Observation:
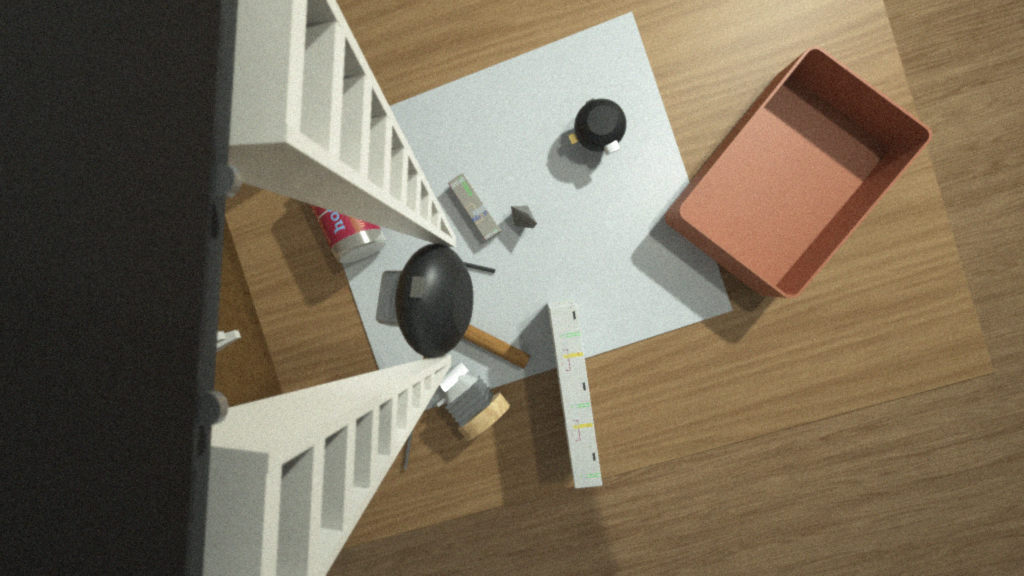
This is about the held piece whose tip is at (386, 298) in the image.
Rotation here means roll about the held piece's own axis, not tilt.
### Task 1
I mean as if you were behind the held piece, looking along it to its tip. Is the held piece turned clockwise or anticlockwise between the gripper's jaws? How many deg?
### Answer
clockwise, 11 deg
